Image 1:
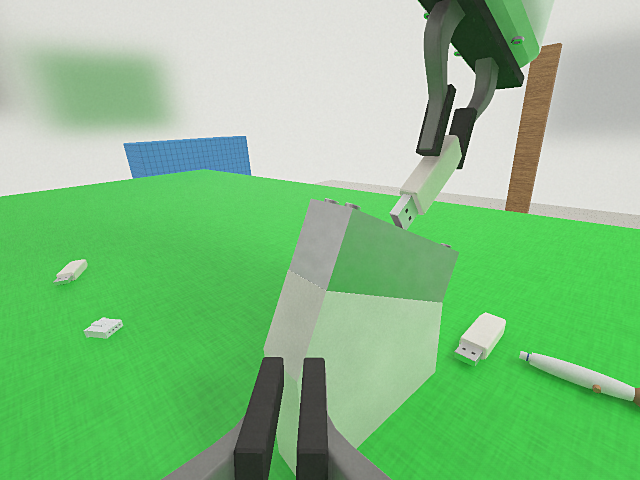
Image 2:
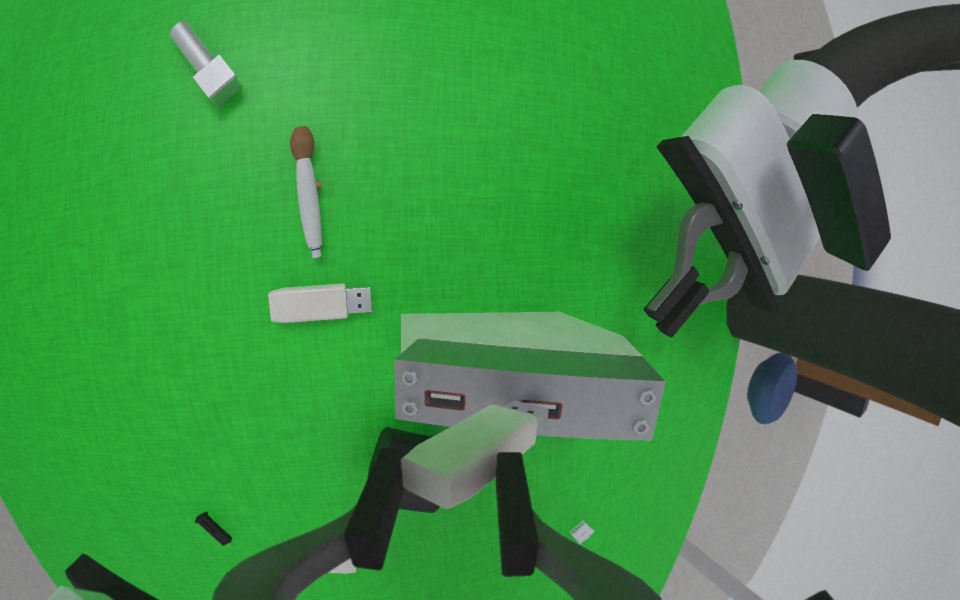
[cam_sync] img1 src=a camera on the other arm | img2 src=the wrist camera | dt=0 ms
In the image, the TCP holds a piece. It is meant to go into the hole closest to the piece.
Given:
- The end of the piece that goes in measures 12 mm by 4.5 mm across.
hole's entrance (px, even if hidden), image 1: (389, 227)
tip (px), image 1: (397, 223)
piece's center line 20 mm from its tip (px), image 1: (420, 190)
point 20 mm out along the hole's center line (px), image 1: (404, 183)
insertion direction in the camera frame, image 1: [-0.30, 0.95, 0.05]
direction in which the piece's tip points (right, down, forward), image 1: [-0.60, 0.76, -0.24]
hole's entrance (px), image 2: (540, 409)
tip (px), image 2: (530, 410)
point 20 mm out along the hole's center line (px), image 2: (542, 440)
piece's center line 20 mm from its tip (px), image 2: (497, 434)
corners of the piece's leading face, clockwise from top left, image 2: (514, 399), (548, 408), (547, 421), (513, 412)
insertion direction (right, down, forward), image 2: [0.12, -0.17, 0.98]
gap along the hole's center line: 2.8 mm
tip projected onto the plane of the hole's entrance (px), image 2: (530, 406)
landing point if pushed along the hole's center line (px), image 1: (395, 229)

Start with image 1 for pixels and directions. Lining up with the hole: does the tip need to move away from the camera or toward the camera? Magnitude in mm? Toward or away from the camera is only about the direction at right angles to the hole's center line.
2.3 mm toward

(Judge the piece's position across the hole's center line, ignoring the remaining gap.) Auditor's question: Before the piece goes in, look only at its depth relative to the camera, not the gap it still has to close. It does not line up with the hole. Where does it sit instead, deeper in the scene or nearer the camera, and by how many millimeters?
Deeper in the scene, 2.3 mm

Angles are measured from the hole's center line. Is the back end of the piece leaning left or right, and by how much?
Right, 16°

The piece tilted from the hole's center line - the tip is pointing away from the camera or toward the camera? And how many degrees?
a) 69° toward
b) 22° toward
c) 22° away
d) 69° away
b

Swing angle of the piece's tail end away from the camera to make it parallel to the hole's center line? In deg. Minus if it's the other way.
-22

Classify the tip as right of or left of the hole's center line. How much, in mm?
2.5 mm right

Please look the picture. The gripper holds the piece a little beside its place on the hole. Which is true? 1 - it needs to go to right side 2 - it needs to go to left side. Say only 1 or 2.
2

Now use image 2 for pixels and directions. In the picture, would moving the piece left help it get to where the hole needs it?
No

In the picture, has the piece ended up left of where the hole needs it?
Yes
